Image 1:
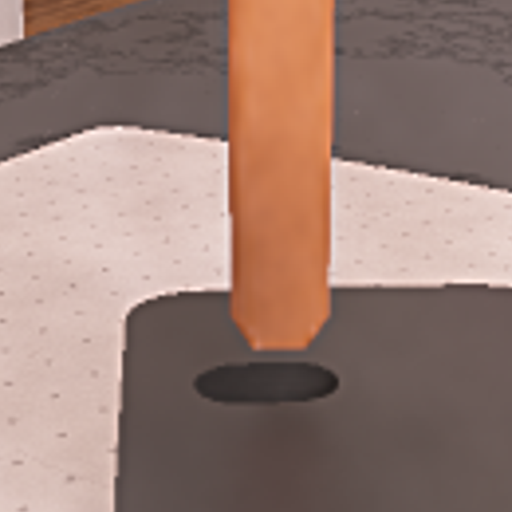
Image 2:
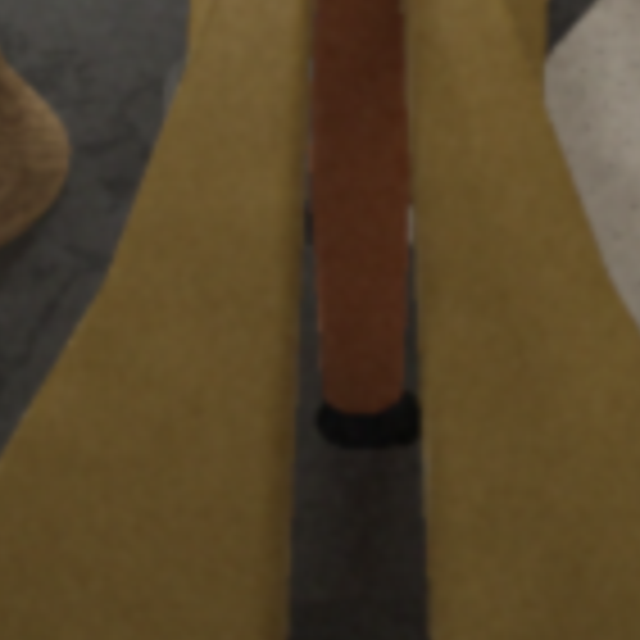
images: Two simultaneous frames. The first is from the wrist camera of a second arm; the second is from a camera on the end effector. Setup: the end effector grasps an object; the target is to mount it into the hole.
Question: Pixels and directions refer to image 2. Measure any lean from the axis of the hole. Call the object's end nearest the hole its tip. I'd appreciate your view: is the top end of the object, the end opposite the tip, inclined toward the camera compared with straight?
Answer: Yes
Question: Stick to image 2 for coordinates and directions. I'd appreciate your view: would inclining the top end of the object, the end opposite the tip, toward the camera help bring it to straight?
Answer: No
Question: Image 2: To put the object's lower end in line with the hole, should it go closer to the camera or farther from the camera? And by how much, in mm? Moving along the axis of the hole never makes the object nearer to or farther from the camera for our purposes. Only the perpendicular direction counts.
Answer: farther, 0.6 mm
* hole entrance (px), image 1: (266, 382)
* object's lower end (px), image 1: (279, 344)
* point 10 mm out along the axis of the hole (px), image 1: (265, 308)
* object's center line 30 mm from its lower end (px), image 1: (280, 106)
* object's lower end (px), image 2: (362, 403)
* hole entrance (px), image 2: (372, 418)
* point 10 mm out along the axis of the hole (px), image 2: (373, 380)
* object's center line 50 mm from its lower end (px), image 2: (360, 190)
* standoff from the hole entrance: 4.9 mm
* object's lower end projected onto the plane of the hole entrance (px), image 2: (362, 421)
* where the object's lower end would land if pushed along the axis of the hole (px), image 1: (279, 380)
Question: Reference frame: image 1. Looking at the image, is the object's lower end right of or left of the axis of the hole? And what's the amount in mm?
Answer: right, 1.7 mm
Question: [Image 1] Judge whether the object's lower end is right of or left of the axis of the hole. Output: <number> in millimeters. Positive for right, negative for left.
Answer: 1.7
